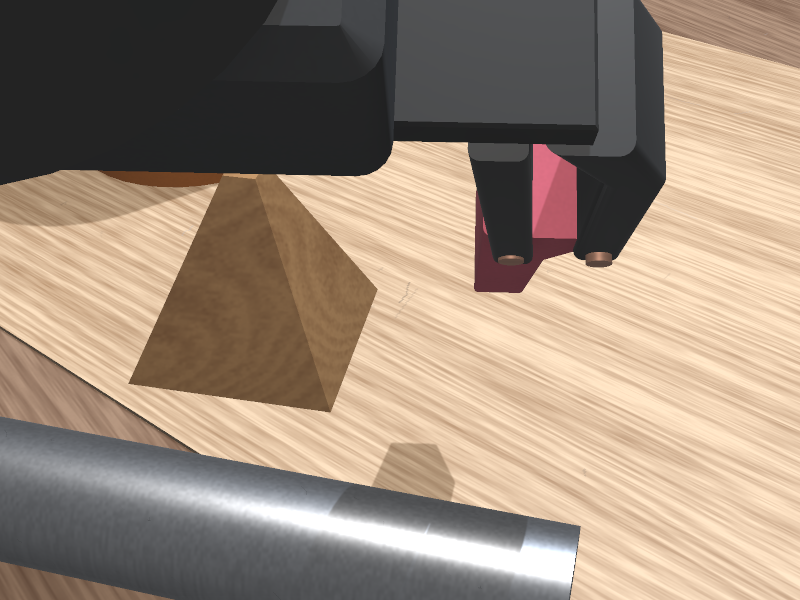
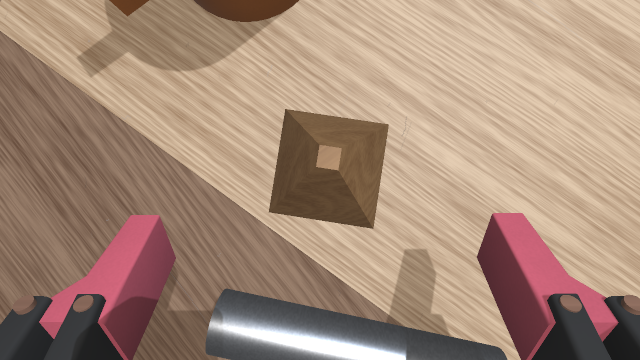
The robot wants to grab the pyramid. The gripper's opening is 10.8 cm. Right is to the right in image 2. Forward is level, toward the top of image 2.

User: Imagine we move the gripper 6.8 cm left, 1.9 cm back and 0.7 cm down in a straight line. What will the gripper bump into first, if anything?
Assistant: Nothing
